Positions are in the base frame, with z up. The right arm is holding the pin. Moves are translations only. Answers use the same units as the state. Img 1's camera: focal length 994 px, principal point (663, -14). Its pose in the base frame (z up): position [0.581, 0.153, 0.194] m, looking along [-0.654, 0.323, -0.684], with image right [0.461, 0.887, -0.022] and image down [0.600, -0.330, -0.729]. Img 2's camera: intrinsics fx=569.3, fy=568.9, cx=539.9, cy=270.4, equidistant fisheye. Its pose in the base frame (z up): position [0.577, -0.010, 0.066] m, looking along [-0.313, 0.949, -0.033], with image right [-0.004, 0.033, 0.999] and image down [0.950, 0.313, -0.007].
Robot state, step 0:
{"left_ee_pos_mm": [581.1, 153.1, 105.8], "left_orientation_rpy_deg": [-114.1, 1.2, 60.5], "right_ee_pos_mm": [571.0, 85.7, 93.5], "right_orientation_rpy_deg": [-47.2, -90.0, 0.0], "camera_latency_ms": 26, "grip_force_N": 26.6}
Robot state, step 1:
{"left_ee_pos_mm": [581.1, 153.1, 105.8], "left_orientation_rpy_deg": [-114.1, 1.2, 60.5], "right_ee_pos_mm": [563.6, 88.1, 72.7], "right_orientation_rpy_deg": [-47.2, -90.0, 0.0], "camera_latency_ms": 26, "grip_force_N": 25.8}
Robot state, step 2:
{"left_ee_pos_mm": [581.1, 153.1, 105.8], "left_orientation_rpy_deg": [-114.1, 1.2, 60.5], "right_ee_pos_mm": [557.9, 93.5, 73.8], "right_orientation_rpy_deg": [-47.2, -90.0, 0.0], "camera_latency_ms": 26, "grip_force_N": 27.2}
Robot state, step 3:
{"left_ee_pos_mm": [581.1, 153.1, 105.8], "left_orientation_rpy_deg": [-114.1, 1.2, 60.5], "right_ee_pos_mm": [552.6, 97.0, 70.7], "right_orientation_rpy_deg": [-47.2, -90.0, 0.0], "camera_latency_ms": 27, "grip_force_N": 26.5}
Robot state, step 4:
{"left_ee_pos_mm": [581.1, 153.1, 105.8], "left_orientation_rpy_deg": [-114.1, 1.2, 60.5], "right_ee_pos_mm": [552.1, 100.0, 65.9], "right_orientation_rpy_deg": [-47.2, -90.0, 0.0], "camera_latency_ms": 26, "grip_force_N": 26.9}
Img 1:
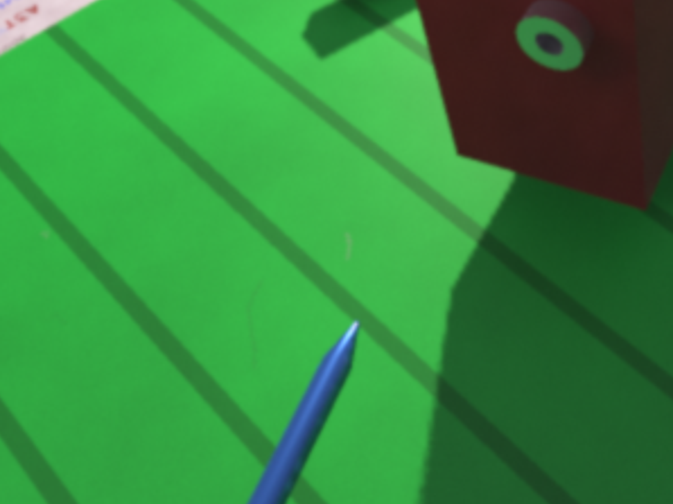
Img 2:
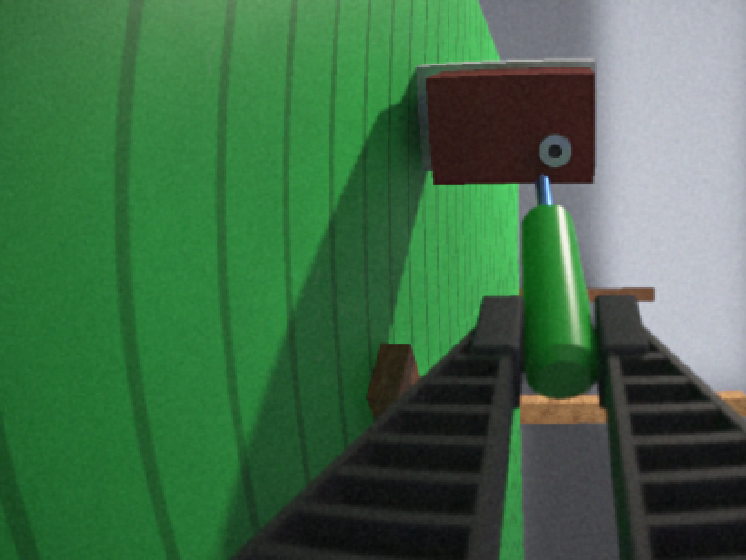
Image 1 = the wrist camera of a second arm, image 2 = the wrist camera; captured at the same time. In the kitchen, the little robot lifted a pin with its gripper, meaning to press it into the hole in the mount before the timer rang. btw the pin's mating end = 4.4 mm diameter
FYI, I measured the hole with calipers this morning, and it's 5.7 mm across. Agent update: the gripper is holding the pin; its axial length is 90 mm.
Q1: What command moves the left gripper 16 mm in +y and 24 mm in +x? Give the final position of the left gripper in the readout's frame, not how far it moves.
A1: [605.1, 169.1, 105.8]
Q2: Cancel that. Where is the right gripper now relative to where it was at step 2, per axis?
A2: [-5.8, 6.5, -7.9]
